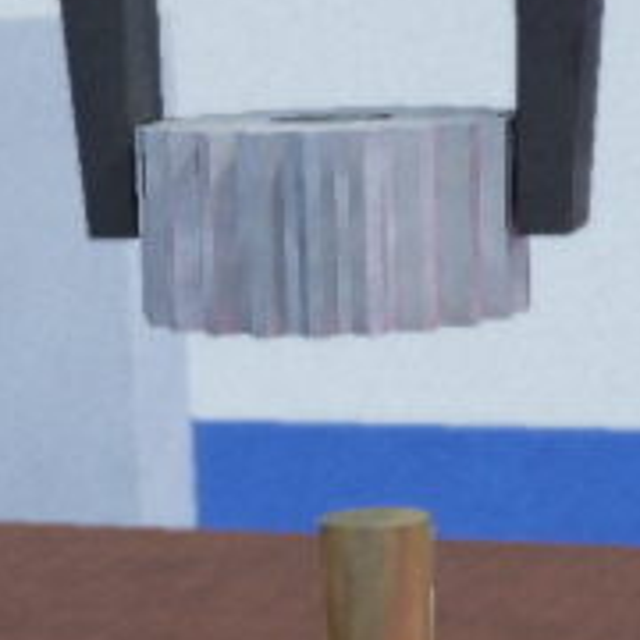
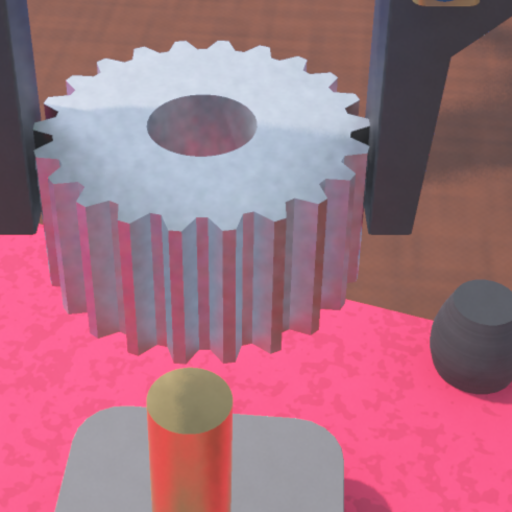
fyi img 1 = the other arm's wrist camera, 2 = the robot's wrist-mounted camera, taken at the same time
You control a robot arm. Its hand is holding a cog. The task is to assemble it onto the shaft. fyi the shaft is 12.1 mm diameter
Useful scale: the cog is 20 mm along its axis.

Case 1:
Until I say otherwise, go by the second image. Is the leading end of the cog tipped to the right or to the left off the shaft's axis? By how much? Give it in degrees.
0.5 deg right
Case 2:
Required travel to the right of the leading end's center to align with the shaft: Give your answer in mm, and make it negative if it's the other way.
-2.2
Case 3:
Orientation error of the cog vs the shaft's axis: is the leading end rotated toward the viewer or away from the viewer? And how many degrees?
0.9 deg toward
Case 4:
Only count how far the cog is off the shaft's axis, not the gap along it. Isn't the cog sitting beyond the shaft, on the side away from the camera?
Yes
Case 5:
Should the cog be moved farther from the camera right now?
No
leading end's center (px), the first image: (336,312)
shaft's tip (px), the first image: (374,517)
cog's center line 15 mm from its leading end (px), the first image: (332,167)
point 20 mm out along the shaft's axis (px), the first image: (368,332)
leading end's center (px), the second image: (204,251)
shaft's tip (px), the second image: (189,399)
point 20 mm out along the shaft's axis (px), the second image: (187,295)
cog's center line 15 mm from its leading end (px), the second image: (202,158)
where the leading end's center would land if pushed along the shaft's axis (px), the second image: (204,371)
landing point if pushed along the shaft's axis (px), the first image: (344,526)
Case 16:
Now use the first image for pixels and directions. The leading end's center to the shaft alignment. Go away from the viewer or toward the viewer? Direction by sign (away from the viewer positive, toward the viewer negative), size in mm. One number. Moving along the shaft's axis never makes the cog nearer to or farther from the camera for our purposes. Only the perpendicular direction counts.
4.7
